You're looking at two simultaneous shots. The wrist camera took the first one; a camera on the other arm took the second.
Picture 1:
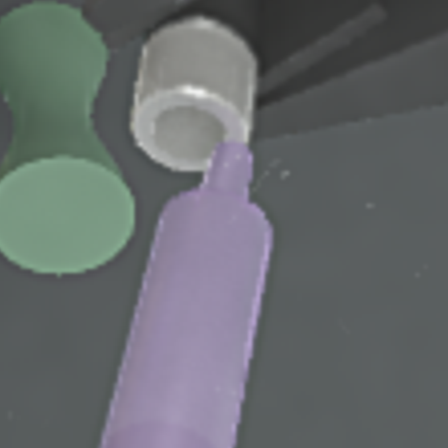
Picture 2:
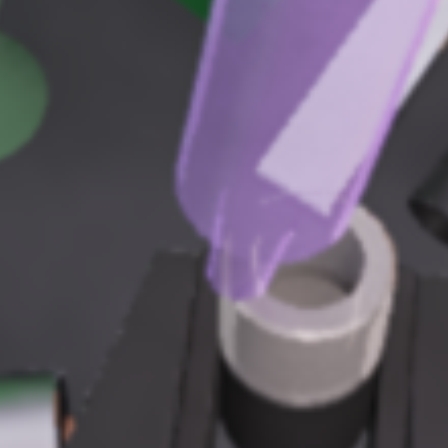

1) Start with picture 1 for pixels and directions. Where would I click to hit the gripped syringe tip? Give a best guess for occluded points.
(232, 156)
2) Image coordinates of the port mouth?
(189, 133)
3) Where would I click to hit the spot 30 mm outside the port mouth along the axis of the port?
(159, 363)
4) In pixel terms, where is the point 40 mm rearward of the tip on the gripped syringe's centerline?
(169, 439)
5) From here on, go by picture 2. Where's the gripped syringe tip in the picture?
(238, 273)
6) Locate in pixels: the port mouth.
(309, 259)
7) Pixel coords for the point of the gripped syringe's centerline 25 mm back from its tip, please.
(304, 67)
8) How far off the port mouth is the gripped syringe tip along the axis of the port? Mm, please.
0.5 mm
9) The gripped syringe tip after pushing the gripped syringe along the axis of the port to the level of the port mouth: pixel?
(238, 277)
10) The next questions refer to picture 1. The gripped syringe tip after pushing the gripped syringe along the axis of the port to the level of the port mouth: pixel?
(232, 153)
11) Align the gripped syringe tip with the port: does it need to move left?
Yes
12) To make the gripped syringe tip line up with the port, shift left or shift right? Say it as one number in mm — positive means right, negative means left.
-4.9
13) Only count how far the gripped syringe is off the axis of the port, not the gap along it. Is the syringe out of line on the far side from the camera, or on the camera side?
On the far side from the camera, 2.1 mm.
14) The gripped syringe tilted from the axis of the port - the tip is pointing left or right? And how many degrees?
Right, 4 degrees
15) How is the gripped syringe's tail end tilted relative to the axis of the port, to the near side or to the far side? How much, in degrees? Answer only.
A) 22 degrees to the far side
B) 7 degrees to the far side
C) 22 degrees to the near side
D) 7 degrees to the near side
D
